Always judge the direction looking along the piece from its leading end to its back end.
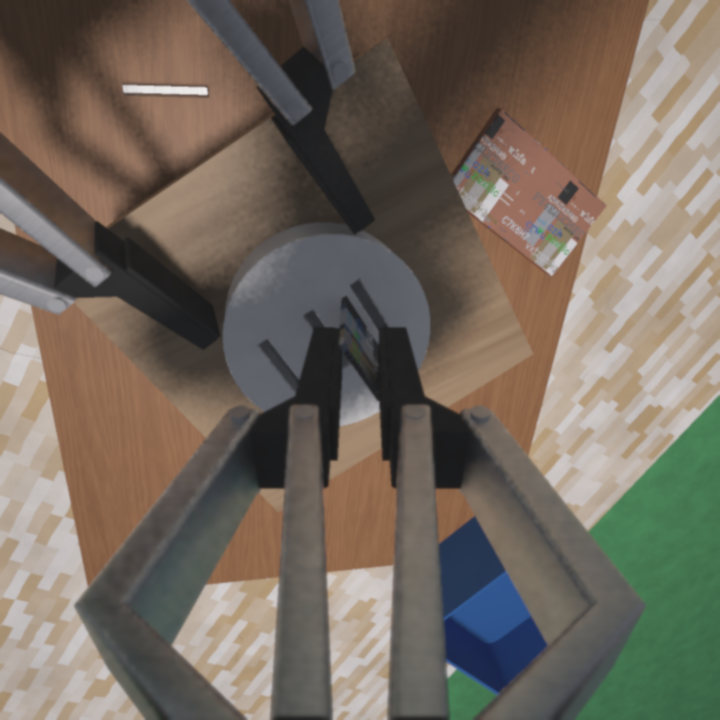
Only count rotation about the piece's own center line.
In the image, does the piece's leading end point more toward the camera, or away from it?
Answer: away

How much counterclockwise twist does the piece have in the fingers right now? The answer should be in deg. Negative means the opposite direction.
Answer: -30
